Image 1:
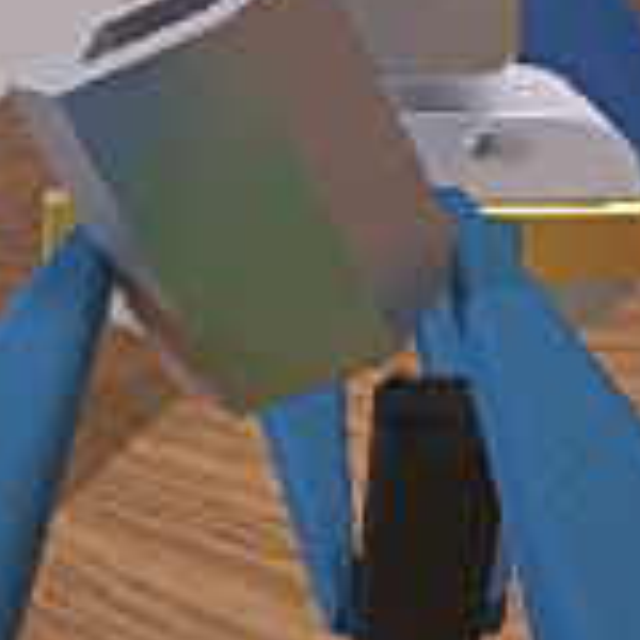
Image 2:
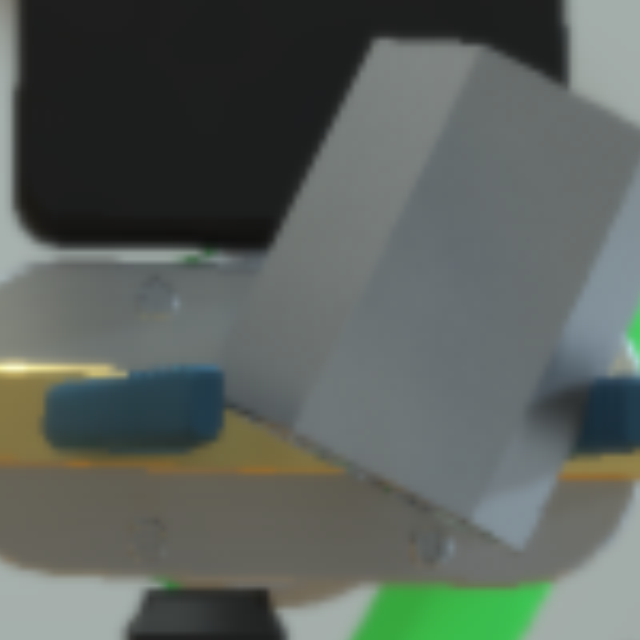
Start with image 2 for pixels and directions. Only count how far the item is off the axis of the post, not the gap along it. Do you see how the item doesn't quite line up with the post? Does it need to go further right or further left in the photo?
It needs to go further left.
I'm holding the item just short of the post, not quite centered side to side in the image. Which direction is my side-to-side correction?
Leftward.
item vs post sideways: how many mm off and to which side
9 mm, right
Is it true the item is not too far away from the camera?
No
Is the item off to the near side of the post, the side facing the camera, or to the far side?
far
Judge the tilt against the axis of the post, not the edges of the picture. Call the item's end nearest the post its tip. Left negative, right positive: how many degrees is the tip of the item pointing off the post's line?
-27°
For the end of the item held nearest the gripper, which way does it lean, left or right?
right
